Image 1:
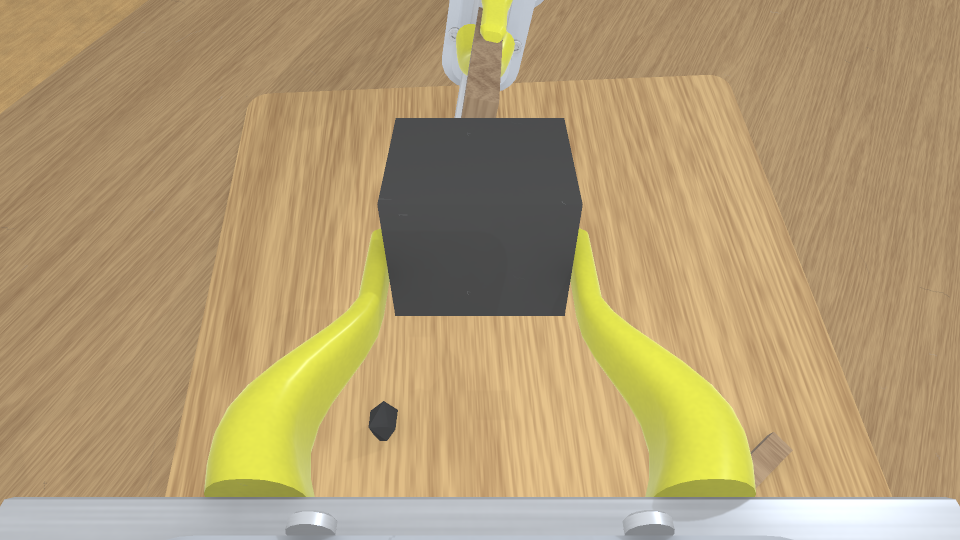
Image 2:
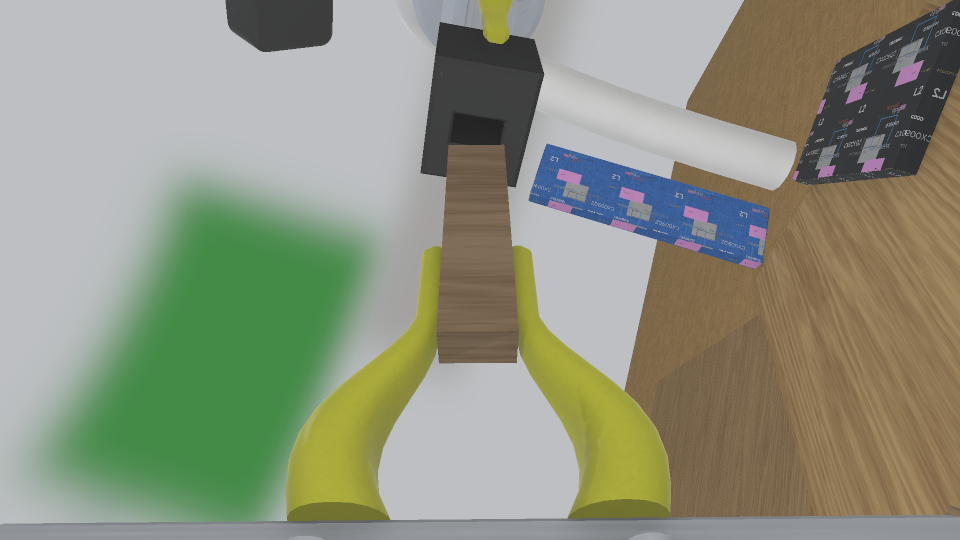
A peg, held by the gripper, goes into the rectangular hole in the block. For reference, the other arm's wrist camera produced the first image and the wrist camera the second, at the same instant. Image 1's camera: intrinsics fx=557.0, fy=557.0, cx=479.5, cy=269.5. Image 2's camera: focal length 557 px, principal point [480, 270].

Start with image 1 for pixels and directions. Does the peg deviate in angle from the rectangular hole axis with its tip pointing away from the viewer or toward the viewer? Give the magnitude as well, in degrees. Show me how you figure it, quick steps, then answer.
Tip at [477, 124]
30 mm back along its center line: [483, 68]
If it were straight, that would be at [477, 67]
The difference has a component of 0.4 px away from the viewer
At about 3.57 px/mm, that's 0.4 / 3.57 = 0.1 mm
Its tail end leans asin(0.1 / 30) = 0° that way
Final answer: 0°
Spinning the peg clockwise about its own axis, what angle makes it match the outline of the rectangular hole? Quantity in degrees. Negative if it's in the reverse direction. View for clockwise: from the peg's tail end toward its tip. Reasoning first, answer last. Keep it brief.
Across its tip, its midline runs from [460, 121] to [493, 127]
Matched to the rectangular hole, that would run from [460, 124] to [493, 125]
So it's rolled about 10° anticlockwise
Final answer: 10
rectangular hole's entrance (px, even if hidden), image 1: [485, 171]
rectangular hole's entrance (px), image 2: [477, 132]
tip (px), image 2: [476, 159]
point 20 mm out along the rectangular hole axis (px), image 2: [478, 171]
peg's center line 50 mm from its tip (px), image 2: [477, 319]
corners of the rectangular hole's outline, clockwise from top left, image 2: [454, 113], [505, 122], [498, 150], [449, 143]
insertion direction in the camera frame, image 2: [-0.01, -0.64, 0.77]
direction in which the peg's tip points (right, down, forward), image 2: [-0.01, -0.68, 0.74]
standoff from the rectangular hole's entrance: 17.9 mm
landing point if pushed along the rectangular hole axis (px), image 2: [475, 125]
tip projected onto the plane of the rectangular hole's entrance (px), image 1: [476, 168]
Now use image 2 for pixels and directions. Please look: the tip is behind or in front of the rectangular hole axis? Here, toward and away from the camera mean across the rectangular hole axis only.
in front
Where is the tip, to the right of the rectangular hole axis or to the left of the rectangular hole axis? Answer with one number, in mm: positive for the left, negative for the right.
0.3
